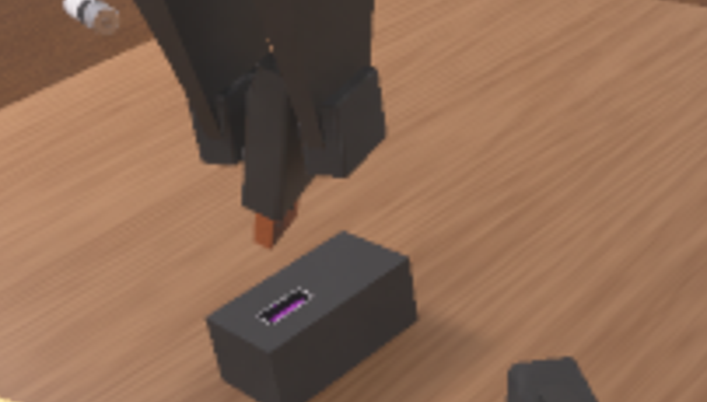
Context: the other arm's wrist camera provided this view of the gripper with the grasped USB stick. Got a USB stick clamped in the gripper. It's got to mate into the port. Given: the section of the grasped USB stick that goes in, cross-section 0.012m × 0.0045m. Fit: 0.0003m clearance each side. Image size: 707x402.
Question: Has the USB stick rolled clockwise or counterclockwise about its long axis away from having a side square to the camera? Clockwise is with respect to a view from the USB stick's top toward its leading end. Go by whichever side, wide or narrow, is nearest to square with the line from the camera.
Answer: clockwise

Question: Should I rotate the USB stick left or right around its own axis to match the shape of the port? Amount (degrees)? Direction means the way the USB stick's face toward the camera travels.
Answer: Hard to tell from this view: probably between 41° left and 12° left. A closer look or another angle would help.

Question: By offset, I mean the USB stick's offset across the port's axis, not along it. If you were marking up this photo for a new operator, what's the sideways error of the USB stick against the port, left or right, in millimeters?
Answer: Right, 1.7 mm

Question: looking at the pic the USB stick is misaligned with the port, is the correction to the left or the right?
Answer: to the left

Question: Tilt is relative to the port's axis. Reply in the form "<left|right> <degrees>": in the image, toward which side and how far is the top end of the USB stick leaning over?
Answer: right 11

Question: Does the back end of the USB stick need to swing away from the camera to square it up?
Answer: Yes

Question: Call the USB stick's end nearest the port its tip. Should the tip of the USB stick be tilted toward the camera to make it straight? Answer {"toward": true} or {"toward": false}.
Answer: {"toward": true}
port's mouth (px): (284, 306)
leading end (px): (275, 229)
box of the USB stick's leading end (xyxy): [252, 208, 298, 251]
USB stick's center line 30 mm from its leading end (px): (284, 126)
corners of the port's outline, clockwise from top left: (257, 316), (297, 289), (312, 296), (271, 323)
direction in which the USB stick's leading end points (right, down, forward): [-0.12, 0.68, 0.72]
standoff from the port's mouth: 2.20 cm
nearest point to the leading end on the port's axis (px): (266, 224)
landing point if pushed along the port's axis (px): (293, 311)
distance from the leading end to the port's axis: 0.34 cm
